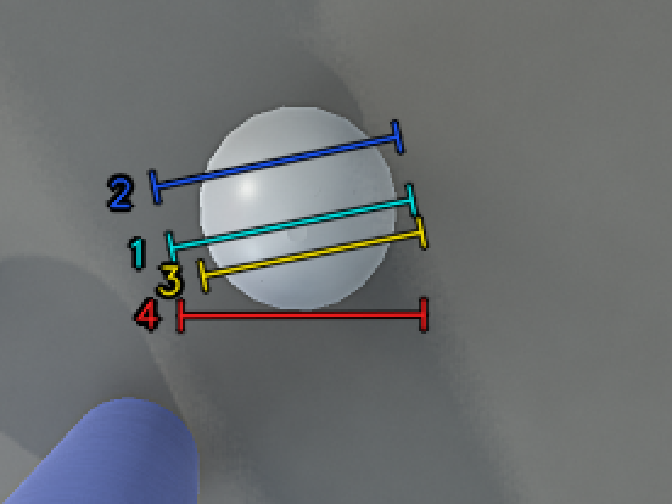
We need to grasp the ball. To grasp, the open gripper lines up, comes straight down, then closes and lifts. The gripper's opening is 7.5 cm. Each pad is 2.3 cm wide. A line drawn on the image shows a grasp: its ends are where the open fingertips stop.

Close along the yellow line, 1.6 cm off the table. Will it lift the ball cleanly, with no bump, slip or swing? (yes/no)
yes
